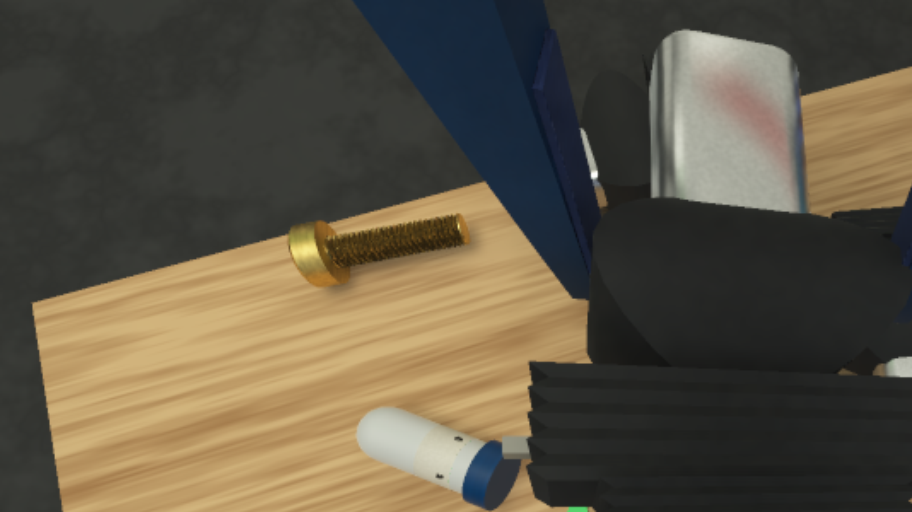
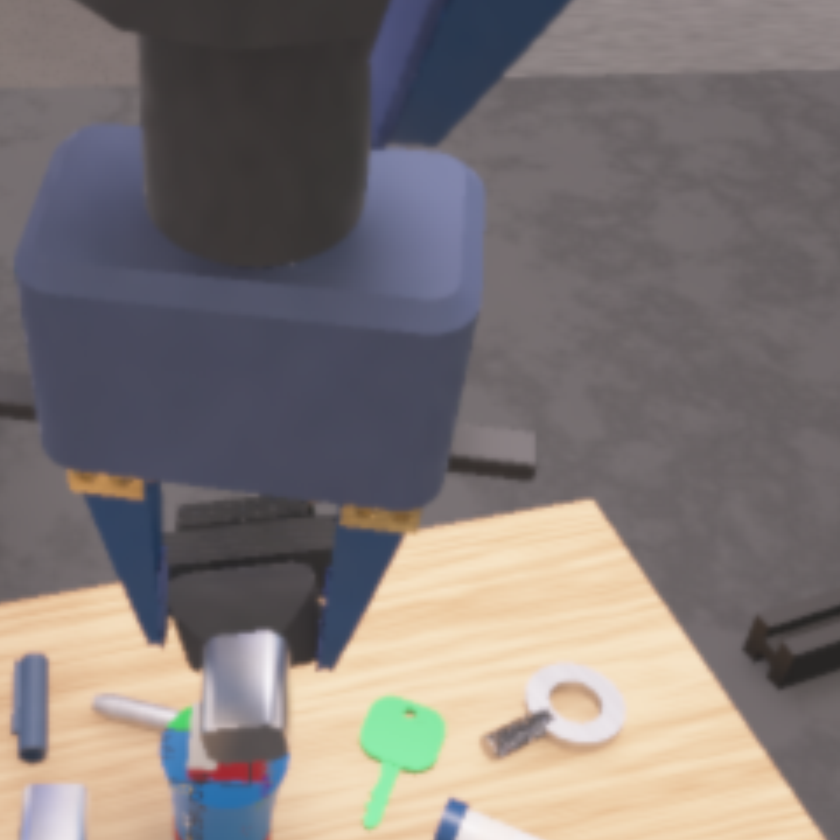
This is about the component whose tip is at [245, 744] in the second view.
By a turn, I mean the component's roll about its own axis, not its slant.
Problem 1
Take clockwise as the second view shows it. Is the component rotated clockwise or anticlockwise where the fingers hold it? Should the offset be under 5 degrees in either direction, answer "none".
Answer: anticlockwise

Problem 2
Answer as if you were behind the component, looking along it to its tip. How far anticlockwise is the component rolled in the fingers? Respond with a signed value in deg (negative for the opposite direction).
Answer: -12.9

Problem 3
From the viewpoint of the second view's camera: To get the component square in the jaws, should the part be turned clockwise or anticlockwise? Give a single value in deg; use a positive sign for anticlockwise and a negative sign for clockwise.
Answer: -12.9

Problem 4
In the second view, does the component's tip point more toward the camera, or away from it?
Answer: toward

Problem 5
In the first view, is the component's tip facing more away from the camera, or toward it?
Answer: away

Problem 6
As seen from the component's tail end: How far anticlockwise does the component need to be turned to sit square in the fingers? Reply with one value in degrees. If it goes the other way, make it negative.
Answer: 12.9
